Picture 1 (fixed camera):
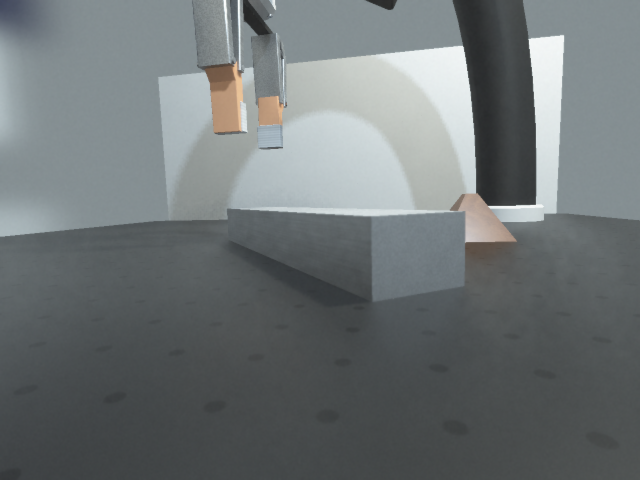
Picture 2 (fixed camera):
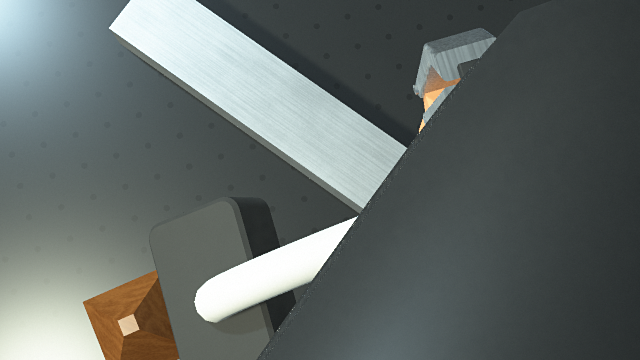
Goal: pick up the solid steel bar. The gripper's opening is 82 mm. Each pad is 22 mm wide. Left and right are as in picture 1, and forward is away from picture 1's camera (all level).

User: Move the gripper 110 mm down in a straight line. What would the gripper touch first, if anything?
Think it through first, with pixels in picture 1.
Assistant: Path of the gripper's tip: (253, 141) to (259, 260)
Height above the table: 89 mm to -21 mm
After 61 mm, a finger hits the solid steel bar at (239, 209).
Answer: The solid steel bar
